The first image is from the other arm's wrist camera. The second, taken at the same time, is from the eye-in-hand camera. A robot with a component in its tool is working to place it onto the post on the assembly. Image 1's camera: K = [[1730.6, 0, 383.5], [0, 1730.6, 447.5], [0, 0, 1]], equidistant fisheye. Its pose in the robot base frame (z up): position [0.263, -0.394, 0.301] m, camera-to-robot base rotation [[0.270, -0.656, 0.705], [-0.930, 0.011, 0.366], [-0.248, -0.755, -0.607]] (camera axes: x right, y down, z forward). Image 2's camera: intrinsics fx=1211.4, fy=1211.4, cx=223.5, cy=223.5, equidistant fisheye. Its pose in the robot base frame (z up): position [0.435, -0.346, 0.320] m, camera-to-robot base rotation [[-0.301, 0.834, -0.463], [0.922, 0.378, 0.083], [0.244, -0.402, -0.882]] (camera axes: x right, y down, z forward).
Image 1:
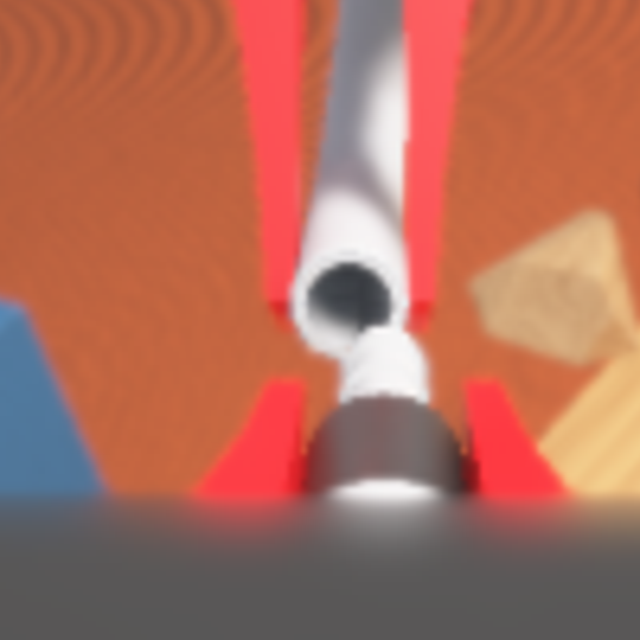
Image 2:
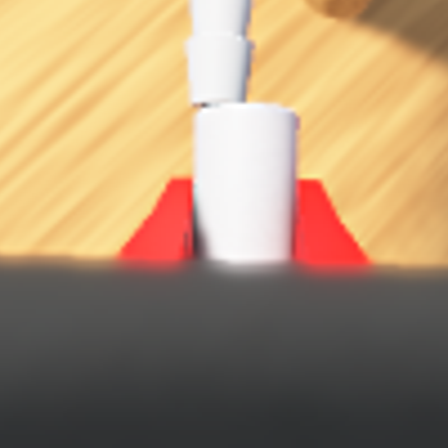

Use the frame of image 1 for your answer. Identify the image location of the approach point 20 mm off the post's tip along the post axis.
[383, 297]
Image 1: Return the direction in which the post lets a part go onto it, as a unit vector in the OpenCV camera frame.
[0.00, 0.33, -0.95]
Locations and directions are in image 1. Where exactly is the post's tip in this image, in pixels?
[383, 355]
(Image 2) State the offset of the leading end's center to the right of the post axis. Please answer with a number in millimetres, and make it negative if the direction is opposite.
2.9
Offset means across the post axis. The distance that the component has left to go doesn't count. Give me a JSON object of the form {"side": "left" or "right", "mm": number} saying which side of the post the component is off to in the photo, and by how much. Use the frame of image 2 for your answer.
{"side": "right", "mm": 2.9}
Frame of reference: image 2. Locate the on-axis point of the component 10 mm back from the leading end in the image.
[244, 216]
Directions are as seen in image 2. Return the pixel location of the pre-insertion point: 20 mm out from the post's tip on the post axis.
[212, 307]
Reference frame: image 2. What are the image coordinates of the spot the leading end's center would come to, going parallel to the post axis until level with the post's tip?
[248, 99]
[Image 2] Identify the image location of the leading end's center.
[247, 112]
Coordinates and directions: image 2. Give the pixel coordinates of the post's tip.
[218, 106]
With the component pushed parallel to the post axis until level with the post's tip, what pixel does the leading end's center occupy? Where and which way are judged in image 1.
[348, 308]
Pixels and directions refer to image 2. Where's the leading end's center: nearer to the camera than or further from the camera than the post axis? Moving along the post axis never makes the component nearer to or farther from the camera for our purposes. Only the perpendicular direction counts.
nearer
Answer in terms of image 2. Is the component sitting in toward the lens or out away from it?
in
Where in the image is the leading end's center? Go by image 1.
[349, 304]
